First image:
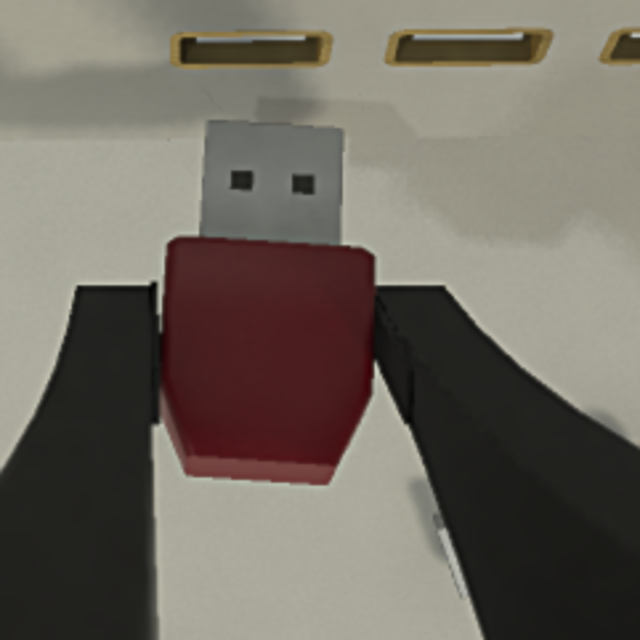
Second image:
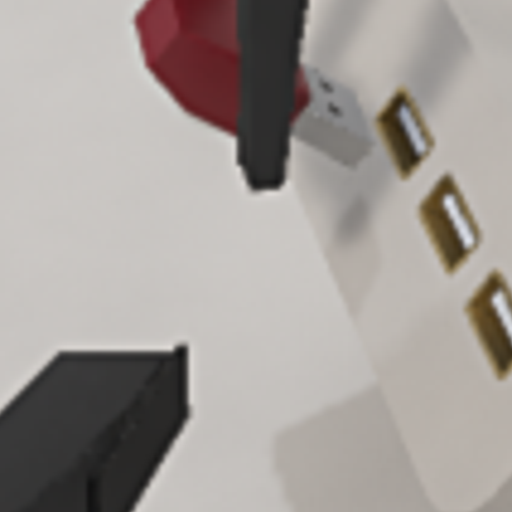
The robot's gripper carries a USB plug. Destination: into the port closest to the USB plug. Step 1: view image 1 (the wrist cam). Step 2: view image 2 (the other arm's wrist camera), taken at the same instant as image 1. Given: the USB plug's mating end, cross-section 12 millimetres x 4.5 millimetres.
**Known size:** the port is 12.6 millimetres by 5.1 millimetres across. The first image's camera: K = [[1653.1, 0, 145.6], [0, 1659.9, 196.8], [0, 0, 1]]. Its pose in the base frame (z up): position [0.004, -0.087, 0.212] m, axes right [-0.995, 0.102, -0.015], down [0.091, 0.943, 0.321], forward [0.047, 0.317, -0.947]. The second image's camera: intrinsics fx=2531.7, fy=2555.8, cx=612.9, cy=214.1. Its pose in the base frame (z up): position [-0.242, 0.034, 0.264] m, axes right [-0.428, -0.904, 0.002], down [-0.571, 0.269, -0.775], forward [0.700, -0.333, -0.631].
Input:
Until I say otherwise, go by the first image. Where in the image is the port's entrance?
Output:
(250, 49)

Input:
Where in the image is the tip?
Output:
(273, 133)

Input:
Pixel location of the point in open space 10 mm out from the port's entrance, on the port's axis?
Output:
(253, 152)

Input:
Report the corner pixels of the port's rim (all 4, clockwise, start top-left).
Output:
(179, 36), (323, 35), (319, 62), (179, 63)

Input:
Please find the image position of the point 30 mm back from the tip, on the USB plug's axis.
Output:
(259, 468)

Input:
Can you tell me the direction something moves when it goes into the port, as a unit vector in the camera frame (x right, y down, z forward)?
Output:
[0.00, -0.92, 0.39]

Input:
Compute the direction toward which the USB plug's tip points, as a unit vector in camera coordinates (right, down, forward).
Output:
[0.07, -0.92, 0.39]

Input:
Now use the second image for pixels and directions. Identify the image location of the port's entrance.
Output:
(403, 132)

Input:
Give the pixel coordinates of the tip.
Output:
(355, 130)

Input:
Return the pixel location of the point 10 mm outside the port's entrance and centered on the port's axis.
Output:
(343, 102)

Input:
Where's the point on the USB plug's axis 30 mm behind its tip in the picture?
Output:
(157, 24)

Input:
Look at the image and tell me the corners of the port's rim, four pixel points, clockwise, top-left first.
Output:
(401, 89), (430, 146), (405, 176), (377, 119)

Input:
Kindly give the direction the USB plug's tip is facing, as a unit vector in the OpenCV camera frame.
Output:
[0.72, 0.40, 0.57]

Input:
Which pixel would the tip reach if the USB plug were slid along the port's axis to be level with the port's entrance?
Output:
(399, 152)

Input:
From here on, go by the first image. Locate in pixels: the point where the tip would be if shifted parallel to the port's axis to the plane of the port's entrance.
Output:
(270, 59)

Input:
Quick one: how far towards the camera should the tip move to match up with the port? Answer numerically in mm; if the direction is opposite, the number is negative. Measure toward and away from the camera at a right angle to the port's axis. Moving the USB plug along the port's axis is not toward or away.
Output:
2.0

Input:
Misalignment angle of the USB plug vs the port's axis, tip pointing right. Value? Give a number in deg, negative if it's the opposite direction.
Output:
4

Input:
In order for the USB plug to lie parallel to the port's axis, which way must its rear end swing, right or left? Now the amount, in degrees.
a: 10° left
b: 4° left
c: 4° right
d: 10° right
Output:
c

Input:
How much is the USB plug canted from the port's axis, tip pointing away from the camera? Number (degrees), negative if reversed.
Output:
1

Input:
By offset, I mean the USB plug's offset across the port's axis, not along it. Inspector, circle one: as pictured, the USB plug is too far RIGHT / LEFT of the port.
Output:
Right

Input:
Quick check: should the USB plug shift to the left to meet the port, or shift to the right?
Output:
It should shift to the left.

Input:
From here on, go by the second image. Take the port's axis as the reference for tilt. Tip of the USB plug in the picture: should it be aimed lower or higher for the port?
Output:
higher

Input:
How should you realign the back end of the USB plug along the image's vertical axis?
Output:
Tilt it down

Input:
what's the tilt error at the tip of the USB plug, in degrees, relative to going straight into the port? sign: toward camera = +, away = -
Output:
+4°

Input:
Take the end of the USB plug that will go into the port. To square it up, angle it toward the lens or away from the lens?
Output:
Away from the lens

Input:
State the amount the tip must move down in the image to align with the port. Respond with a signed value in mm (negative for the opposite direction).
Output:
-2.5

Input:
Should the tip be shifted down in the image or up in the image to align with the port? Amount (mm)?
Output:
up, 2.5 mm
